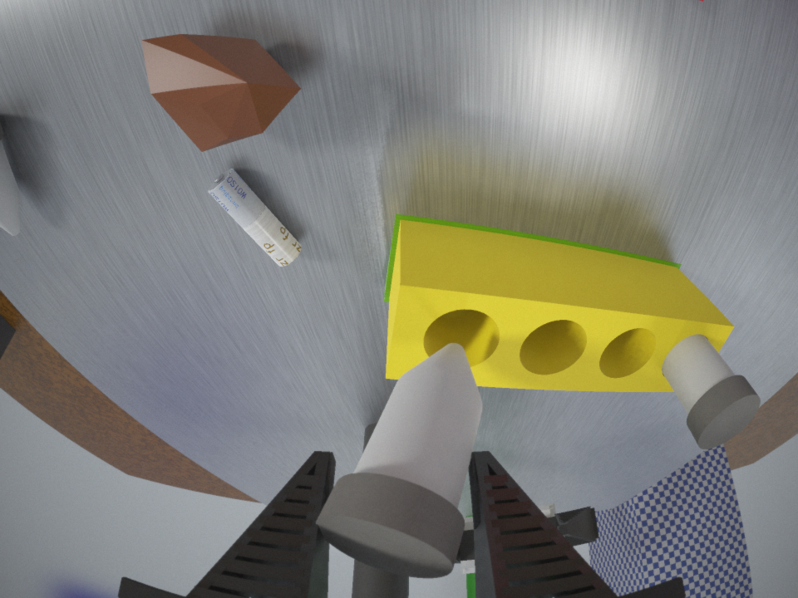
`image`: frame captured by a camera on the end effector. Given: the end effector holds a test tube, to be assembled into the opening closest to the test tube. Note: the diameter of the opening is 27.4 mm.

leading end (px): [454, 350]
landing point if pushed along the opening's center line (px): [453, 340]
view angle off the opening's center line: 40.4 degrees
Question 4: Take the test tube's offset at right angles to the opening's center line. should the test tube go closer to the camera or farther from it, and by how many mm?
farther from the camera, 0.8 mm
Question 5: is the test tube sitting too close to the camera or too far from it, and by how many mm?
too close to the camera, 0.8 mm
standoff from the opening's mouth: 5.3 mm
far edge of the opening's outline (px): [466, 368]
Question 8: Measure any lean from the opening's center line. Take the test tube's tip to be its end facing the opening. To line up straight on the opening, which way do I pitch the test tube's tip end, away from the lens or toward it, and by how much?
Toward the lens, 4.1°
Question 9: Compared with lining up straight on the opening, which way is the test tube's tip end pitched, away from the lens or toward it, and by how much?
Away from the lens, 4.1°
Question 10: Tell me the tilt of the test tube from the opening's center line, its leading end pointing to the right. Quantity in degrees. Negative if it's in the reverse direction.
17.4
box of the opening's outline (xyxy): [423, 309, 499, 368]
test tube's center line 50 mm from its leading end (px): [412, 471]
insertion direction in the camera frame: [0.00, -0.55, 0.84]
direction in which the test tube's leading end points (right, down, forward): [0.31, -0.52, 0.80]
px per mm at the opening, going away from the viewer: 2.1
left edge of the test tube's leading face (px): [445, 350]
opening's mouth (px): [461, 340]
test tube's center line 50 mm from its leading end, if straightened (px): [473, 477]
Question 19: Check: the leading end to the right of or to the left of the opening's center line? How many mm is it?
left, 3.0 mm
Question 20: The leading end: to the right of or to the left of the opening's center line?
left
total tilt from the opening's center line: 17.9 degrees
